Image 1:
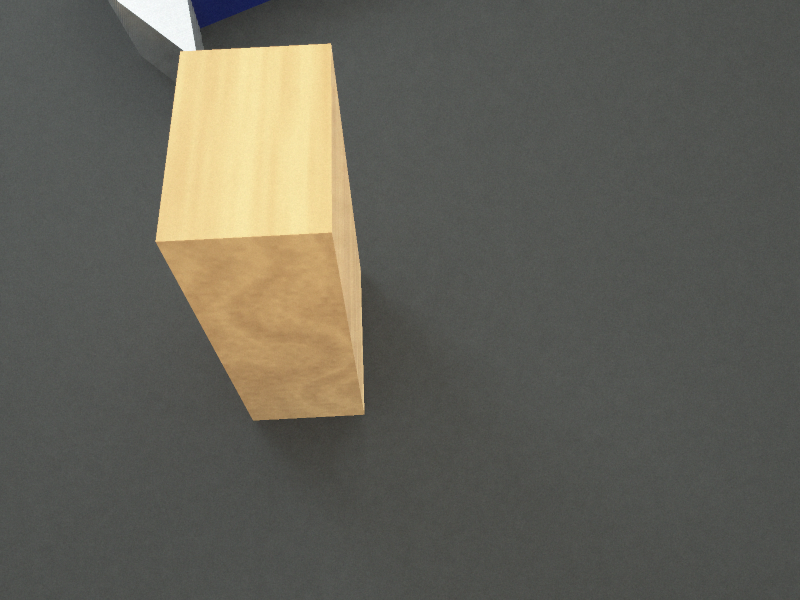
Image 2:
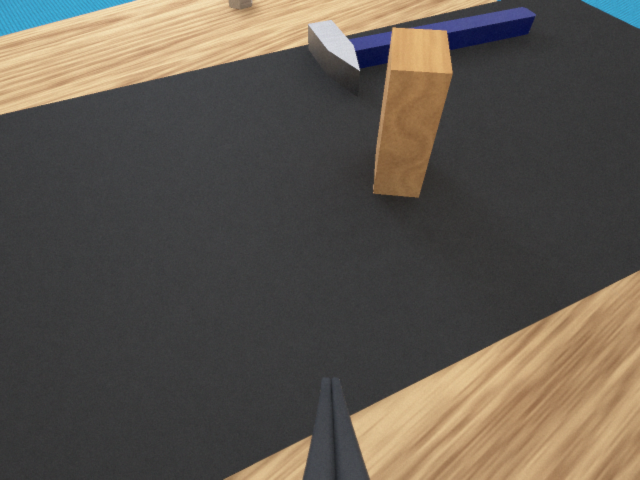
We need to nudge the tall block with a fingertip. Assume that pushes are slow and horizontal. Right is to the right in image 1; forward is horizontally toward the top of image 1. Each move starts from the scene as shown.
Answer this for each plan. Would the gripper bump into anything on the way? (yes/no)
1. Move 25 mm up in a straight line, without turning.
no
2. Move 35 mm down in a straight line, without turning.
no
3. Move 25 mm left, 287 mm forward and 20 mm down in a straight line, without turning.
no
